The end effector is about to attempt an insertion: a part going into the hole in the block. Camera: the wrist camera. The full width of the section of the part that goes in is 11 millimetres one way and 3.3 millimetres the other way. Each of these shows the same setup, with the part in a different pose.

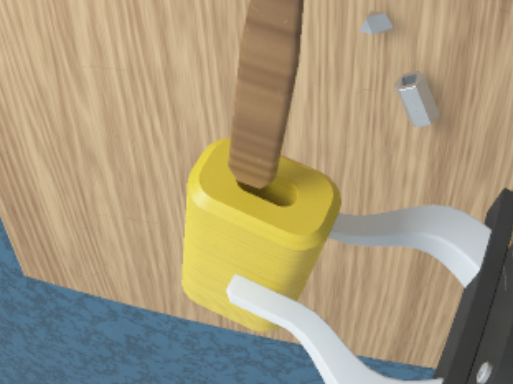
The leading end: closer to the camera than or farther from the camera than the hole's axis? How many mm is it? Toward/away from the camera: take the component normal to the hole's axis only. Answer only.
1.4 mm closer
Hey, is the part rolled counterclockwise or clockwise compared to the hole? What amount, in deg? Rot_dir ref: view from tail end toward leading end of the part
3° counterclockwise
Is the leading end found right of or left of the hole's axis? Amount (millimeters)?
4.0 mm left
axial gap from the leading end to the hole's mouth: 2.5 mm

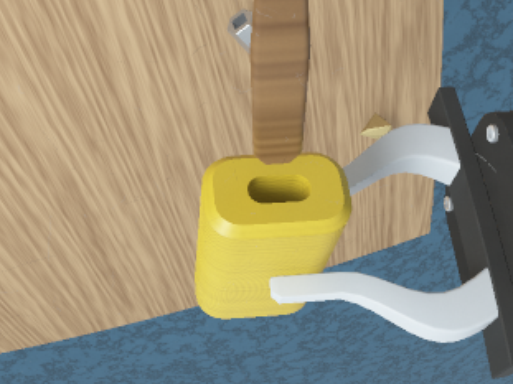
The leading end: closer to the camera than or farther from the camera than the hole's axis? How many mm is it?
4.4 mm farther
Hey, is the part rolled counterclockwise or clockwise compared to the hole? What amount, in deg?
3° clockwise
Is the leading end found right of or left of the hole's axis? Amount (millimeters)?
2.1 mm left
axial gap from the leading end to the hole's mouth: 4.7 mm

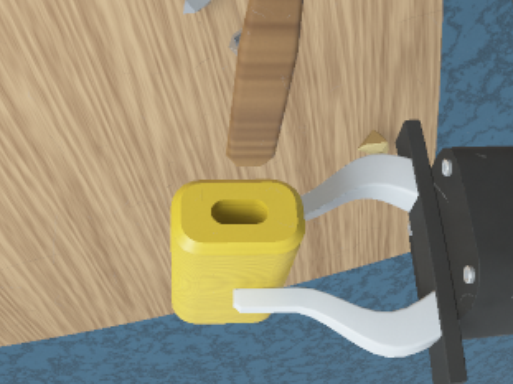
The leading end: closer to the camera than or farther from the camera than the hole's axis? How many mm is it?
0.0 mm
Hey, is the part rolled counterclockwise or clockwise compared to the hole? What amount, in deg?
0°
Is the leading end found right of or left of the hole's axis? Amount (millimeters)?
0.0 mm
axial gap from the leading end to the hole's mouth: 24.2 mm

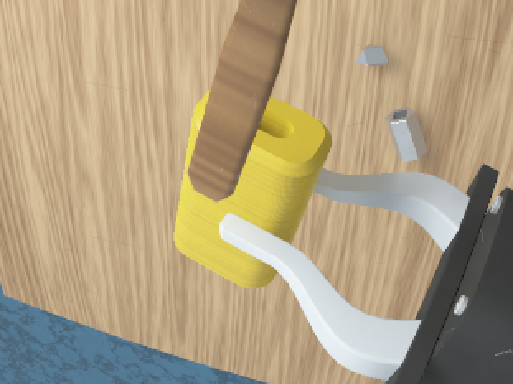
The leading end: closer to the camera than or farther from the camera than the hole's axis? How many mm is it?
28.3 mm closer
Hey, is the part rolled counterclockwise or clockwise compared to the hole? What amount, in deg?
2° counterclockwise
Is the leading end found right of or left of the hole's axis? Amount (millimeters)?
9.2 mm left
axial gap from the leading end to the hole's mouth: 3.1 mm

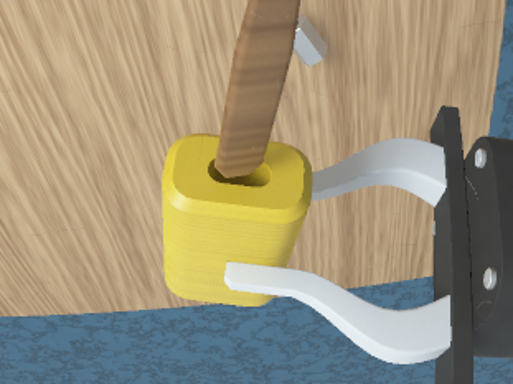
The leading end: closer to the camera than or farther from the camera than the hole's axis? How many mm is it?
2.5 mm closer
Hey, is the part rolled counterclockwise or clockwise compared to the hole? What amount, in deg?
20° counterclockwise
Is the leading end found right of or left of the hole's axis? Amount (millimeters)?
0.7 mm left
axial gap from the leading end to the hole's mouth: 3.5 mm

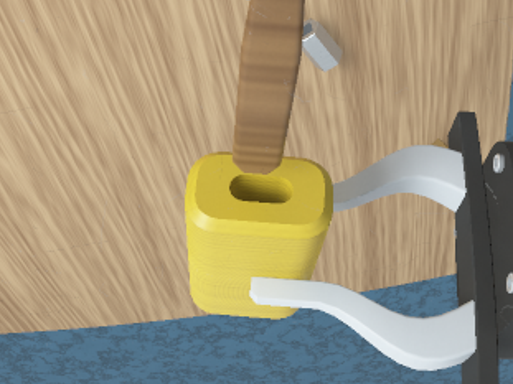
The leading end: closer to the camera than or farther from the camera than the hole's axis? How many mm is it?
0.9 mm farther
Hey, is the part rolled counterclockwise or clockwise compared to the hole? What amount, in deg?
1° counterclockwise
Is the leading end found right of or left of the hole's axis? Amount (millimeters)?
1.9 mm left
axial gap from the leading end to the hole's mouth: 6.6 mm

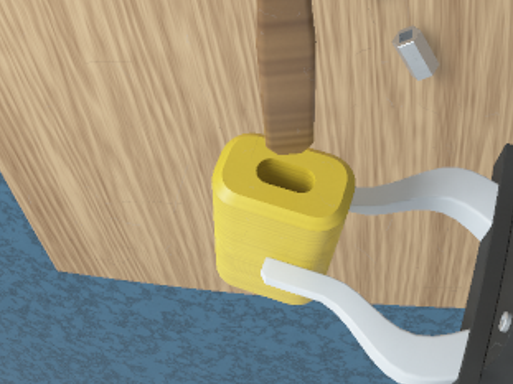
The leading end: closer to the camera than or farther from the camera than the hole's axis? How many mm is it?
0.1 mm farther
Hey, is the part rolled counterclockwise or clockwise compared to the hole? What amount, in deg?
22° counterclockwise
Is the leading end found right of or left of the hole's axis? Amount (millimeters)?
0.2 mm right
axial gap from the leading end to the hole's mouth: 11.6 mm

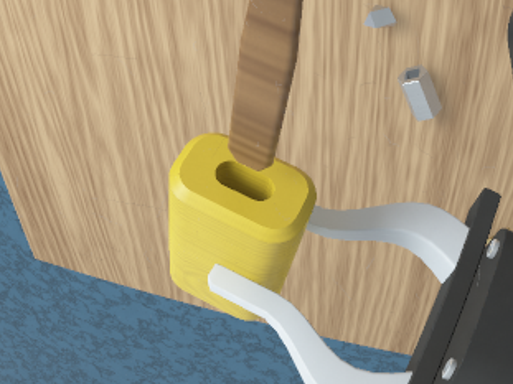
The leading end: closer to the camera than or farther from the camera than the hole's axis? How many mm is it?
0.4 mm farther
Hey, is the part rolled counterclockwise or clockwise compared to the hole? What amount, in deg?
0°
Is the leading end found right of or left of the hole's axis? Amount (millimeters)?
0.2 mm right
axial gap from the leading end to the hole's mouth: 7.4 mm
